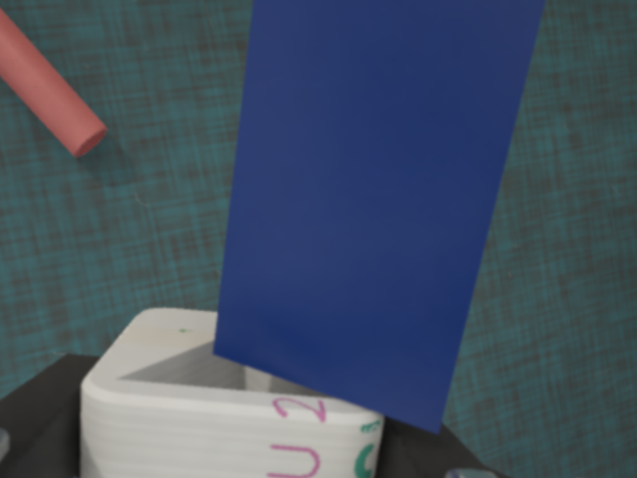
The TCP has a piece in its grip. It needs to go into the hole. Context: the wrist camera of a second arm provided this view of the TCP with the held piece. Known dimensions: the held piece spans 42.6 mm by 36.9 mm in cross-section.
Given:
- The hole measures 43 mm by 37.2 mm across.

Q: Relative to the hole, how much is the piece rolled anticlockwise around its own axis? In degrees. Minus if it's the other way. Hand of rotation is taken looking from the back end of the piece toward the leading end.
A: -31
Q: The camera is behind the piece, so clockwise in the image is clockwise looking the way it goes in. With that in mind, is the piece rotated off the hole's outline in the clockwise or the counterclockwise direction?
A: It's rotated off in the clockwise direction.
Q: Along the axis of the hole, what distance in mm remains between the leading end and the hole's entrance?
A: 0.8 mm
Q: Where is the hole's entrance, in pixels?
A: [242, 364]
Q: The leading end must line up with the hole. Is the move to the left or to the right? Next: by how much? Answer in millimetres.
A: 18.7 mm left
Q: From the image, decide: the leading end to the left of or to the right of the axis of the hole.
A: right
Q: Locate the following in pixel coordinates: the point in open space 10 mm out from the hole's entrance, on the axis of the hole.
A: [247, 314]
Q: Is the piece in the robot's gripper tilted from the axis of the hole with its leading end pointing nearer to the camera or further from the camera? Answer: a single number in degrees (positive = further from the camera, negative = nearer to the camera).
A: 1
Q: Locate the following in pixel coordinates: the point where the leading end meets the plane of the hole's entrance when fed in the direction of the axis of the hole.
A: [339, 375]
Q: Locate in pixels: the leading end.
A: [339, 371]
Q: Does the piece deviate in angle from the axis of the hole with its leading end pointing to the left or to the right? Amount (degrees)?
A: 2° left
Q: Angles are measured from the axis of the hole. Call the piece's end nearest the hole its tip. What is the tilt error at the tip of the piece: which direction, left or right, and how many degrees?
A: Left, 2°
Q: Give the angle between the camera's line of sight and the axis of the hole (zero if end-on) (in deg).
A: 69
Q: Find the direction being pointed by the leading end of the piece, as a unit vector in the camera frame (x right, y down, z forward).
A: [-0.13, 0.96, 0.26]
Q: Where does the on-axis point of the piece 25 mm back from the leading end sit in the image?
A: [363, 241]
